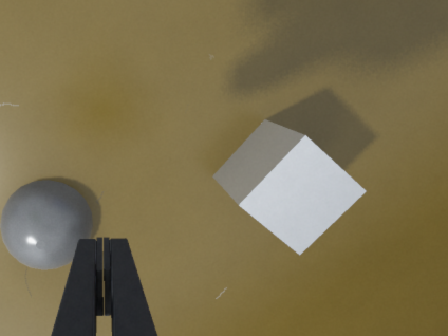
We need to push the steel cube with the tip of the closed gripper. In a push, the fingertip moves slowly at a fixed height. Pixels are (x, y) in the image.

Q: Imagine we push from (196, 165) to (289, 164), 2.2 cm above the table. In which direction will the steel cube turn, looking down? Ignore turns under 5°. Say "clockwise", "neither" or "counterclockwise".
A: clockwise

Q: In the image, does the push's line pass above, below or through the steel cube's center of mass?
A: Above it

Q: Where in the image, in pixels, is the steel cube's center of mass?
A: (281, 183)
